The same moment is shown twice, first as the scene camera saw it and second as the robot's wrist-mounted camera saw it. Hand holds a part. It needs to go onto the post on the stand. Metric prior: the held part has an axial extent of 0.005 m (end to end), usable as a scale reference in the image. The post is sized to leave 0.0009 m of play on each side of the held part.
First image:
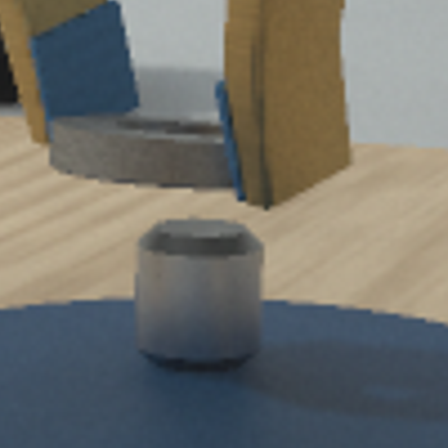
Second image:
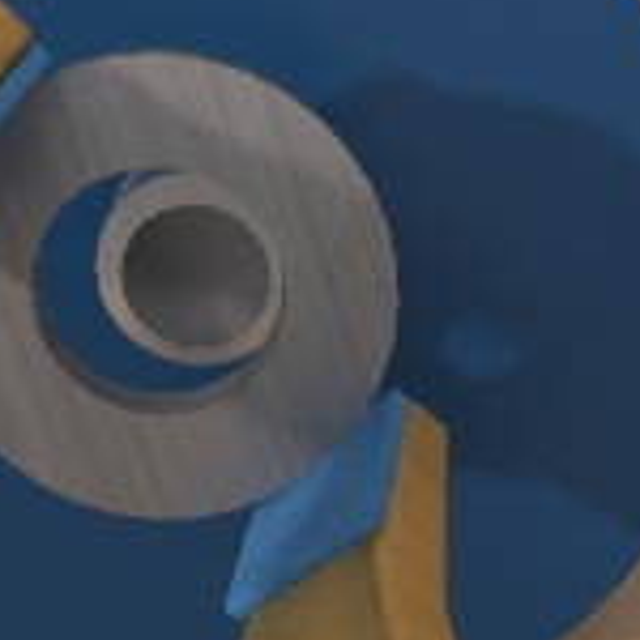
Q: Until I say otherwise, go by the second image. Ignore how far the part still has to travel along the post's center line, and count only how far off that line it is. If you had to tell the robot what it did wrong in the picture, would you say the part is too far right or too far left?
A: I'd say it's too far left.
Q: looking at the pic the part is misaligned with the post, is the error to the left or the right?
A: to the left
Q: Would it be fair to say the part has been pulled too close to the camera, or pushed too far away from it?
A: pulled
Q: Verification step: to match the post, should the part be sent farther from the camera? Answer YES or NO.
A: YES
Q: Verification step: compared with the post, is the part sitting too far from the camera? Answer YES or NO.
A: NO
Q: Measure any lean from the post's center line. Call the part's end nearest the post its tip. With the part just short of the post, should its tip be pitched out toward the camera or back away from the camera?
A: Out toward the camera
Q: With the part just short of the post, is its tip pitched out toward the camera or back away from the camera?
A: Back away from the camera
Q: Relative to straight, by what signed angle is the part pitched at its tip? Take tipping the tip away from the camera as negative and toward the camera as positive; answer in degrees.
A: -5°
